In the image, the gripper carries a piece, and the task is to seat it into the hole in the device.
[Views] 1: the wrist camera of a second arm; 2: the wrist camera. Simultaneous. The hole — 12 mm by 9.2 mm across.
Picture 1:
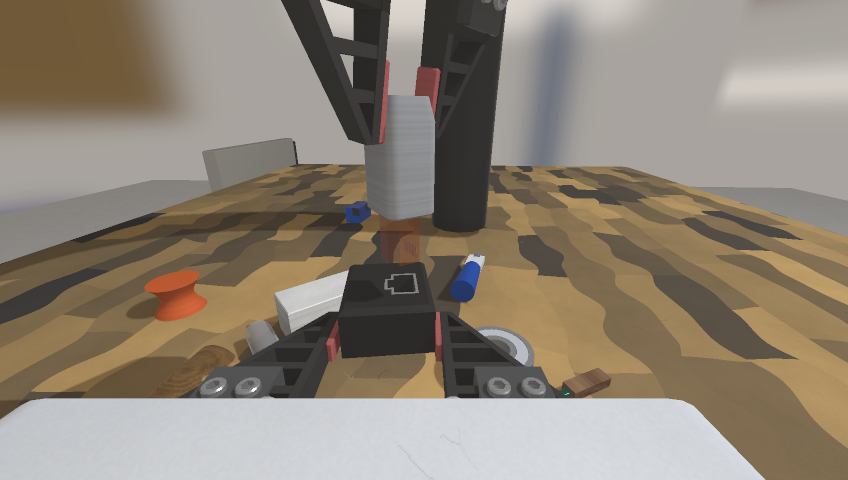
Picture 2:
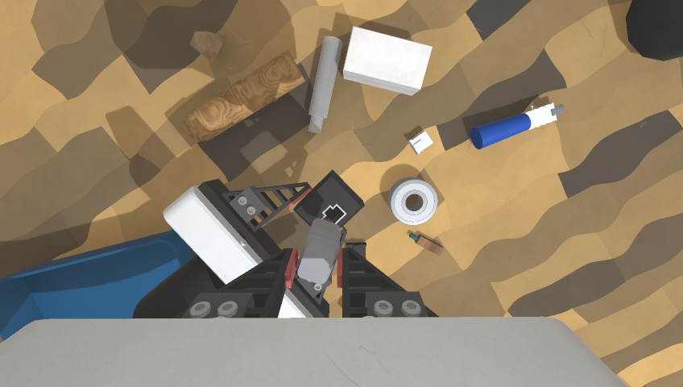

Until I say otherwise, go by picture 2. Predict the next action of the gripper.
Roll the piece 25° clockwise, as seen from its back end. Move the piece 4 mm right and 4 mm to the near side. Then push it straight in.
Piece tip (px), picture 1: (400,257)
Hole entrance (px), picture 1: (404,283)
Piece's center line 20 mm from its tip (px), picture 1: (399,193)
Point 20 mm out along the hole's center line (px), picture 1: (403,227)
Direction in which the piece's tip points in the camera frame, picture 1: [0.00, 0.93, 0.37]
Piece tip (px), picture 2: (324,227)
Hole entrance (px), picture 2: (333,216)
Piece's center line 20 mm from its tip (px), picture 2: (321,240)
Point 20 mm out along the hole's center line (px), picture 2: (332,226)
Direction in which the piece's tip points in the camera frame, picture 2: [0.01, -0.19, 0.98]
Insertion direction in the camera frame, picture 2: [0.01, -0.19, 0.98]
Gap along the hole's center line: 12 mm
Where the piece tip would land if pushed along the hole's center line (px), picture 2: (326,221)
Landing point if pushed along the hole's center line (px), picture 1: (401,291)
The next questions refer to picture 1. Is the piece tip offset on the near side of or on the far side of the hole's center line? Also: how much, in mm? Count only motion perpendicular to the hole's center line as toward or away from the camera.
6 mm to the near side
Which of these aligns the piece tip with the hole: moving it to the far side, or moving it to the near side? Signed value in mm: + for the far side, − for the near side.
6
